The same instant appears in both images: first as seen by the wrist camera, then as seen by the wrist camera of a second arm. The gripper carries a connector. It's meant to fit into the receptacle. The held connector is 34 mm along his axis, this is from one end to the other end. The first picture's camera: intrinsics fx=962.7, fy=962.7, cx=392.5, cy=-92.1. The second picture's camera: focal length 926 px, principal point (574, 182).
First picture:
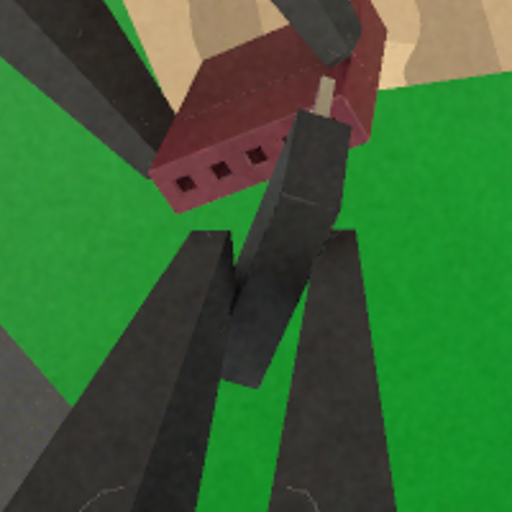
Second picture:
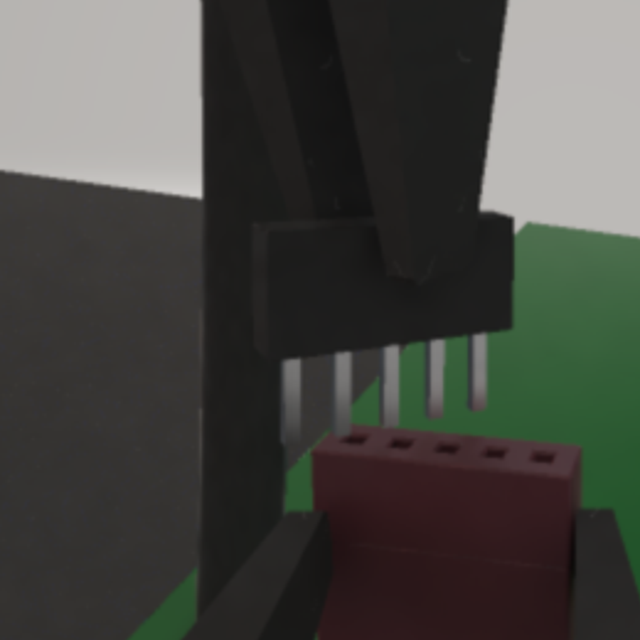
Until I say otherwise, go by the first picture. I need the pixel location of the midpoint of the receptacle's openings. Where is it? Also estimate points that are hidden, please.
(256, 157)

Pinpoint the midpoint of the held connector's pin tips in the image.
(298, 149)

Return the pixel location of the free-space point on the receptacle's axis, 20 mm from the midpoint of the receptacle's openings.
(231, 230)

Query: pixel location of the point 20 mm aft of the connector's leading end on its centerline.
(282, 229)

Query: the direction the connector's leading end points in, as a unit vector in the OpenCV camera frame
[0.05, -0.44, 0.90]

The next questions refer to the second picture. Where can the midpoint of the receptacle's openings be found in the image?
(447, 447)

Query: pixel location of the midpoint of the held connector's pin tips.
(388, 424)

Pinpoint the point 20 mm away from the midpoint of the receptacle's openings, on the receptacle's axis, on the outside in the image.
(446, 330)

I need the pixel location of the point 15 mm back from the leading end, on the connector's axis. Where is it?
(389, 335)

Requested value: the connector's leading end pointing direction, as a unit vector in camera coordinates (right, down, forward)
[-0.03, 0.99, 0.11]

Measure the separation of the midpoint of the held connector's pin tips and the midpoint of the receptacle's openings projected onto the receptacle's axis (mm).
3.1

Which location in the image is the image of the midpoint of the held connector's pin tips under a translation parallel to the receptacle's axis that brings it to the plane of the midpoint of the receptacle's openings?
(389, 442)

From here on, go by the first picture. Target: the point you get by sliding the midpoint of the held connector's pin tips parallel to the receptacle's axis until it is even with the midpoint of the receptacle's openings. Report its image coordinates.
(301, 139)

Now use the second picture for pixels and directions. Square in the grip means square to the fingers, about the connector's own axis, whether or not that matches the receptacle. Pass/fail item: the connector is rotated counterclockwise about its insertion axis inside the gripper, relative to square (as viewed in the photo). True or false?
False

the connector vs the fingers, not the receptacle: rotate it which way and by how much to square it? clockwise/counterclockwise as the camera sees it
counterclockwise, 21.7°

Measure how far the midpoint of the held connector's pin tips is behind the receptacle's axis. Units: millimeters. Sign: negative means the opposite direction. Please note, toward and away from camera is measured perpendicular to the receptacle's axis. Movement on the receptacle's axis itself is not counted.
3.2

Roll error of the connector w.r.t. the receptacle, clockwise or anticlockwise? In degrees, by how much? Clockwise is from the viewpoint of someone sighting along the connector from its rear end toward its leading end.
42.4 degrees anticlockwise

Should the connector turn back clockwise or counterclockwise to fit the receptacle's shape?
clockwise

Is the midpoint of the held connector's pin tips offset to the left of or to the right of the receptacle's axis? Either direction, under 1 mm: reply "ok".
left

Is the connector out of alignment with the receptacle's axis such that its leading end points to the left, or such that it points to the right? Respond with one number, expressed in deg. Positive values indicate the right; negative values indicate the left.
-1.3

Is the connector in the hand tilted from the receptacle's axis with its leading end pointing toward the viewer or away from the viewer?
toward

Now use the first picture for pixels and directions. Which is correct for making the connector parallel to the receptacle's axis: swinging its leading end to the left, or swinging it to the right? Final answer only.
right

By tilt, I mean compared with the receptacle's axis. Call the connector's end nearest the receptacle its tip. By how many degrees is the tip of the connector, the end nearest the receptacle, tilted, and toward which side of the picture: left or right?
2.6° to the left
